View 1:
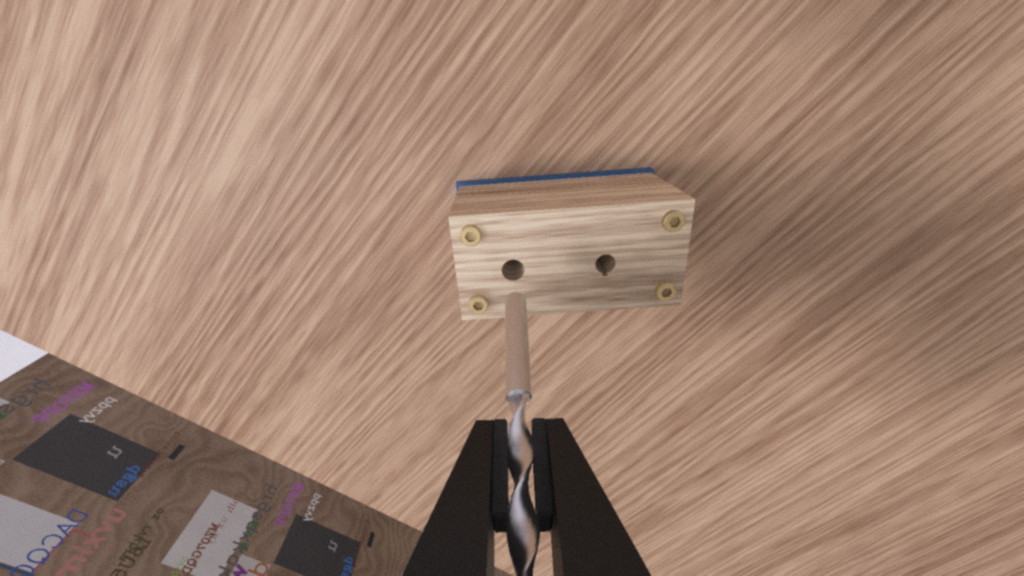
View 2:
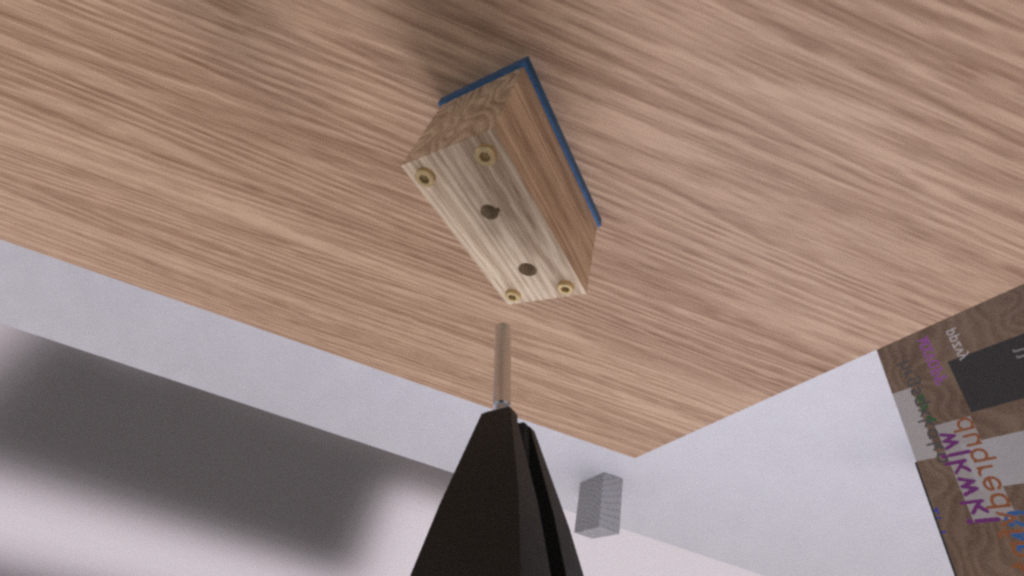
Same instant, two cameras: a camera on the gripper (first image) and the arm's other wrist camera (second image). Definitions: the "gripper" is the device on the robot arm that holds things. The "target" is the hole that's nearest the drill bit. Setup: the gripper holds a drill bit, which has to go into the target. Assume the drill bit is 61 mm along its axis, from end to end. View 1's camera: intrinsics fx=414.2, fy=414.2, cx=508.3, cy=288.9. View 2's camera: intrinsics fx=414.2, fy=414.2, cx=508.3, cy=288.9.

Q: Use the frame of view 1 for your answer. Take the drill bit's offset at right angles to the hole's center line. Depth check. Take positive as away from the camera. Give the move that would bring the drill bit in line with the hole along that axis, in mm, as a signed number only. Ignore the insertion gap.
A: +3.3

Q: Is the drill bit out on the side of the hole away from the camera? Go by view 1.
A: No

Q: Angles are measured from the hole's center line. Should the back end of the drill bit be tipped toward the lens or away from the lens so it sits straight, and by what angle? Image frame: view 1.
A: Toward the lens, 14°

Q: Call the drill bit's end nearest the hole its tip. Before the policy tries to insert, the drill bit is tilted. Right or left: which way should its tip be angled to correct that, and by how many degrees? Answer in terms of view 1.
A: Left, 2 degrees

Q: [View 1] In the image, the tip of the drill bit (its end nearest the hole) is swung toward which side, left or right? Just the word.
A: right

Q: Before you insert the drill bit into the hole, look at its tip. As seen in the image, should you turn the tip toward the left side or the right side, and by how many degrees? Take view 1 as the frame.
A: The left side, 2 degrees
